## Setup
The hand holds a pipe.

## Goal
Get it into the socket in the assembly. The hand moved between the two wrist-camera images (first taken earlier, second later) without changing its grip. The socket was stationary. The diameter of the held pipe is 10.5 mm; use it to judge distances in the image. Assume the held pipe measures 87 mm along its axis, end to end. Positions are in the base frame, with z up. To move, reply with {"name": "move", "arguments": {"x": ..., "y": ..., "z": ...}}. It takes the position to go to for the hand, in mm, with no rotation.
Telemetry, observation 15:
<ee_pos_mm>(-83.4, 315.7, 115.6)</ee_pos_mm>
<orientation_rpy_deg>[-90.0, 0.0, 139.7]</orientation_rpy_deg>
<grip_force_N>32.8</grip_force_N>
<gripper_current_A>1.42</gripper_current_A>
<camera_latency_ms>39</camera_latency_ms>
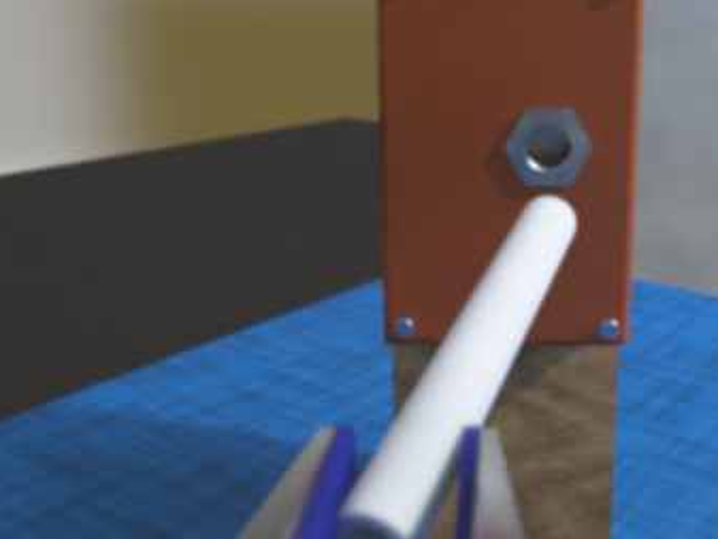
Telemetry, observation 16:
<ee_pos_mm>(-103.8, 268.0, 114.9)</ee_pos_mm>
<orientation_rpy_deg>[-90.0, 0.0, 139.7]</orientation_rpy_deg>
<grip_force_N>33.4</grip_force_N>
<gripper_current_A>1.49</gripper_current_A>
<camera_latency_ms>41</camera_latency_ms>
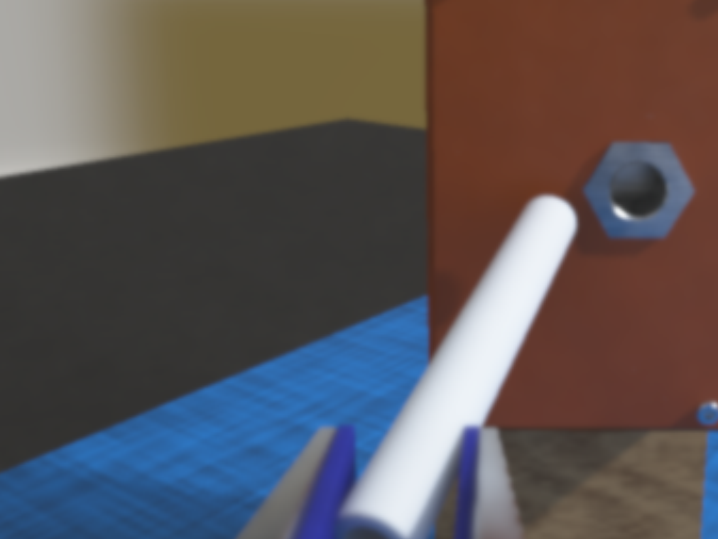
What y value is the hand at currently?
268.0 mm
